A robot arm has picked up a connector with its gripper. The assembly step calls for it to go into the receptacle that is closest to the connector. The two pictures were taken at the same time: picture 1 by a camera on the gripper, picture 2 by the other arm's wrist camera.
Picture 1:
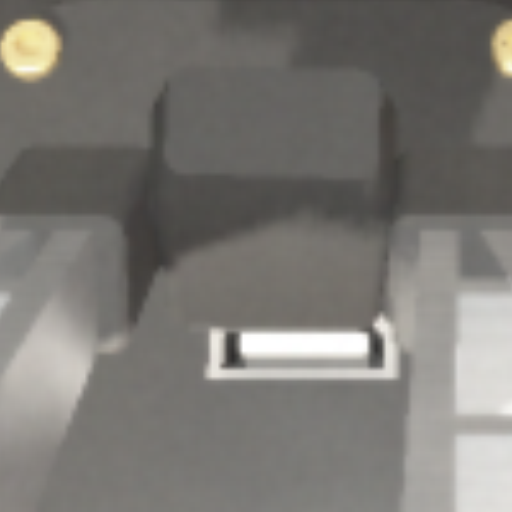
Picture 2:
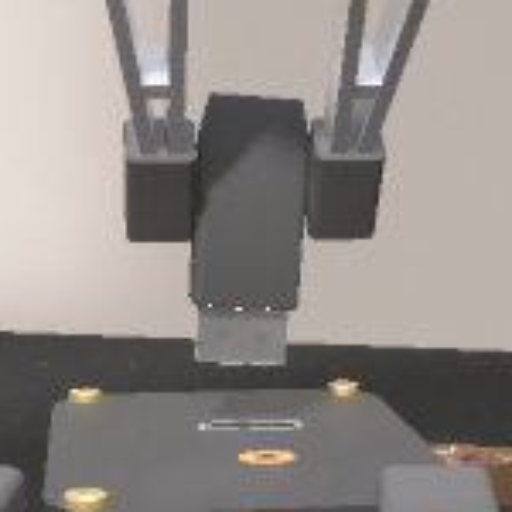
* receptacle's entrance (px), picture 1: (303, 341)
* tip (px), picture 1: (275, 307)
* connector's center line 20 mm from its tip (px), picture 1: (274, 228)
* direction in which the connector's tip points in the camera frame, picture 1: [-0.07, 0.34, 0.94]
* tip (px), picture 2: (238, 361)
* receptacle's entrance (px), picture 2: (249, 425)
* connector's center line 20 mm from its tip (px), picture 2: (247, 234)
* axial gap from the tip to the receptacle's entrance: 10.3 mm
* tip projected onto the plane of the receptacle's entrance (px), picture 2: (240, 425)
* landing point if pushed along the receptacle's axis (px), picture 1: (285, 342)
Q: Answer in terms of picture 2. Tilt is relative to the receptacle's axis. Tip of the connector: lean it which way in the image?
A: Right
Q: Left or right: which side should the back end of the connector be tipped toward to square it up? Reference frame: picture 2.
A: Left
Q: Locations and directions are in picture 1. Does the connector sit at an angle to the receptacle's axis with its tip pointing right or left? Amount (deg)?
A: 4° left
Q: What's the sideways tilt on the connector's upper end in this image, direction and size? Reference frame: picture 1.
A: Right, 4°
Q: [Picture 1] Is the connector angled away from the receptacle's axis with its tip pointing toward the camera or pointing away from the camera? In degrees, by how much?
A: 1° away
